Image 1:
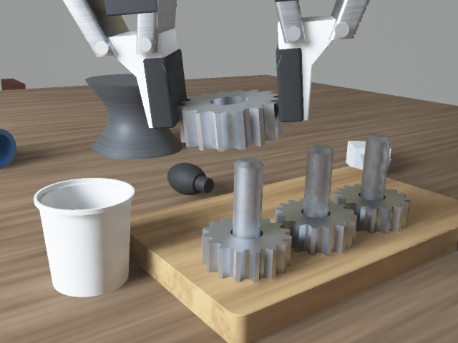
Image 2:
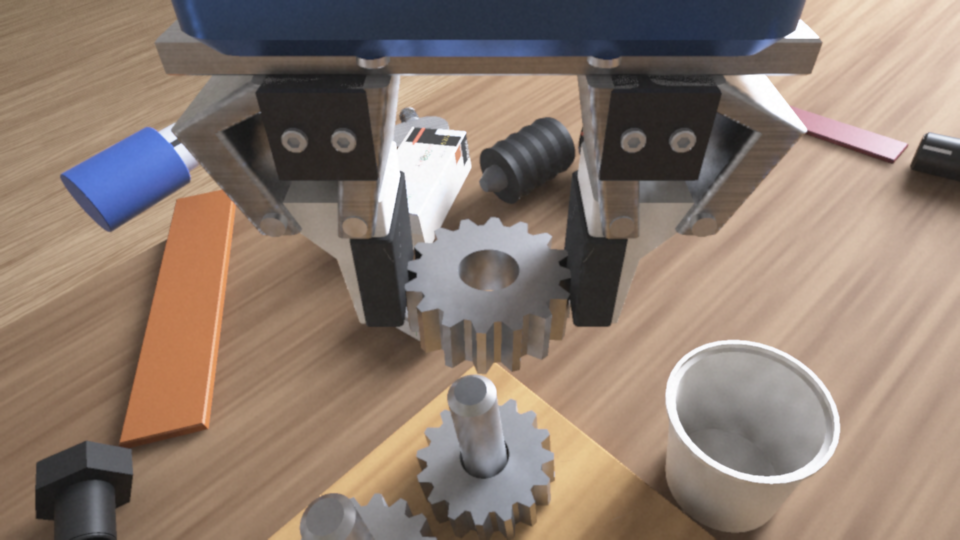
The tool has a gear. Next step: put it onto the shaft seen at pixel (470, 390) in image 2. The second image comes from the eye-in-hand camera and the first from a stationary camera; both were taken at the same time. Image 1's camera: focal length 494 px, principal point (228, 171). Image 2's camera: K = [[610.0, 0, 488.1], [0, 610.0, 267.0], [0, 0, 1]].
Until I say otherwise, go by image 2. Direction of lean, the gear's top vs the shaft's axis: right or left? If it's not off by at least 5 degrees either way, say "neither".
right

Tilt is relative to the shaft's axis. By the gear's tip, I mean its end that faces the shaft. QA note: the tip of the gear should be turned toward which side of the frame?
Right

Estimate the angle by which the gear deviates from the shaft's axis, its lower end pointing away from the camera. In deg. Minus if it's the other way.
-3

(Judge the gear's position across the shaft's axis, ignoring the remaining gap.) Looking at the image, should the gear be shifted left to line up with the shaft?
Yes

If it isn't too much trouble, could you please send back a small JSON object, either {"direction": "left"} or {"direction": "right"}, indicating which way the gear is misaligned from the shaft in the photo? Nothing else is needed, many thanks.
{"direction": "right"}

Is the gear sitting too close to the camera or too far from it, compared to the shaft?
Too far

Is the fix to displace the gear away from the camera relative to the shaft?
No
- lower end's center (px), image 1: (232, 135)
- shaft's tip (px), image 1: (249, 159)
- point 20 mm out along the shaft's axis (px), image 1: (251, 111)
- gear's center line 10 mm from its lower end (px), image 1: (229, 109)
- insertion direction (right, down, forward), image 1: [-0.02, 0.95, 0.30]
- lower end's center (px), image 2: (488, 310)
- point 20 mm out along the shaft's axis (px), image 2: (459, 340)
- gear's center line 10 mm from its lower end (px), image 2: (488, 280)
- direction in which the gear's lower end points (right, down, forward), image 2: [0.00, 0.74, 0.67]
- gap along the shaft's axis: 13 mm
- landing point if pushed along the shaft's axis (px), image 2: (493, 343)
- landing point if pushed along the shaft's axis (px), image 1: (231, 168)

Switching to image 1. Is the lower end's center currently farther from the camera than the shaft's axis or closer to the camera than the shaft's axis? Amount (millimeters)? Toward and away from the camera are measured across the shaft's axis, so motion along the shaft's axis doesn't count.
closer, 13 mm

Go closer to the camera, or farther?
Farther.
